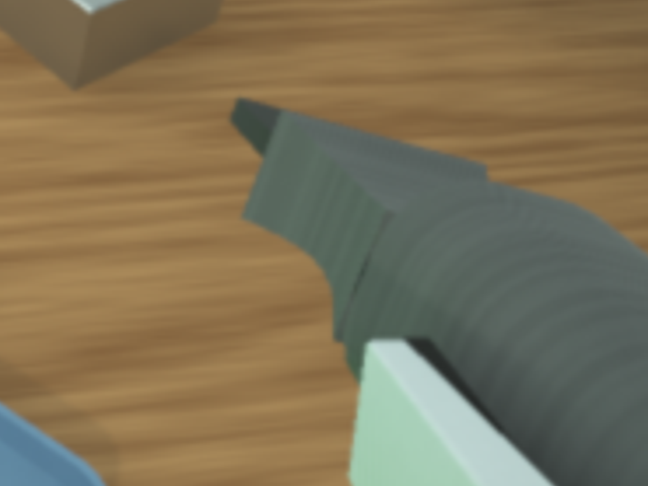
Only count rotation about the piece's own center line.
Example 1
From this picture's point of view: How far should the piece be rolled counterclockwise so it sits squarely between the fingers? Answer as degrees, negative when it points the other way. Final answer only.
+16
